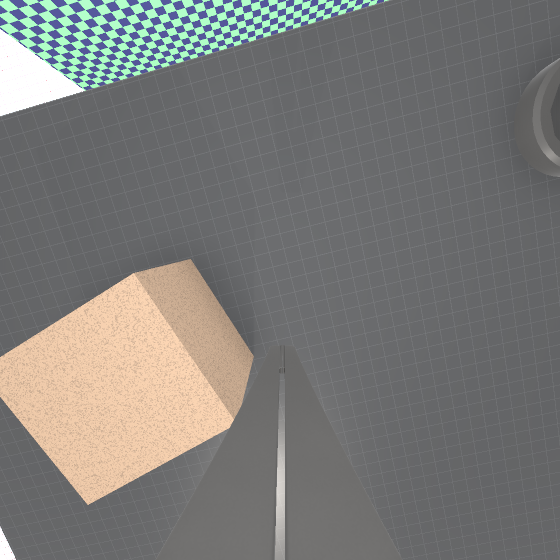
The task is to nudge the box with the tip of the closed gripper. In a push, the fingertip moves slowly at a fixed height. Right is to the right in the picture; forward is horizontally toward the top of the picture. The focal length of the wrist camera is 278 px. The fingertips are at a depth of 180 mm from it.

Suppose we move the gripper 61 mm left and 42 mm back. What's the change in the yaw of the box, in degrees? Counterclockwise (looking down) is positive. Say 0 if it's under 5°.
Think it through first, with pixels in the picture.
The push goes from [282, 347] to [191, 405].
In the picture, it goes mostly left.
The center of mass is at [147, 361]. Projected to the push's height, it's at [129, 378].
The push's line passes below the center of mass.
Pushing left, below the center of mass, turns it clockwise.
Answer: -21

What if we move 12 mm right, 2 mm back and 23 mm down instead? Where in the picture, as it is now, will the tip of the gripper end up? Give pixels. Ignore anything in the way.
[299, 337]

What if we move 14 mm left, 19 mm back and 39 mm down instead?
[265, 350]

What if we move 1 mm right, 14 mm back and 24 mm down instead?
[283, 352]

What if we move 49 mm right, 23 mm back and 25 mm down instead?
[348, 363]

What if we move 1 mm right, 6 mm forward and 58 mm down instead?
[283, 313]

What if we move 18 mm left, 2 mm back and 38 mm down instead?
[259, 331]

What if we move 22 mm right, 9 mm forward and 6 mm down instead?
[315, 331]

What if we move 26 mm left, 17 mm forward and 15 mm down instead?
[245, 315]
